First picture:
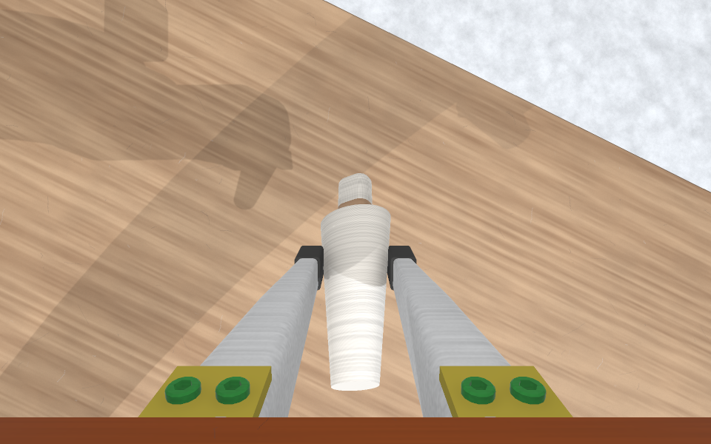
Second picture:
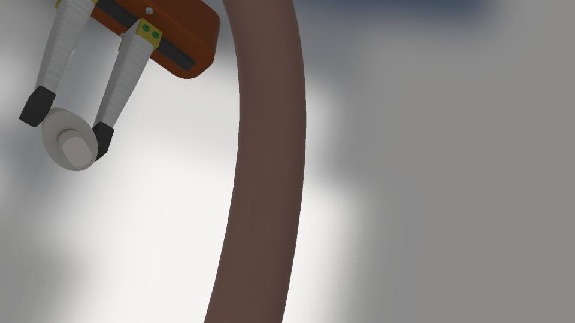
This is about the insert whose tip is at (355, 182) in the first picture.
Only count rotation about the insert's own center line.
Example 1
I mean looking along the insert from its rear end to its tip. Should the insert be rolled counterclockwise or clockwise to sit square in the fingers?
Clockwise

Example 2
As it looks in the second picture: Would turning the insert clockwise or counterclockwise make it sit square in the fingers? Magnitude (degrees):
29° counterclockwise
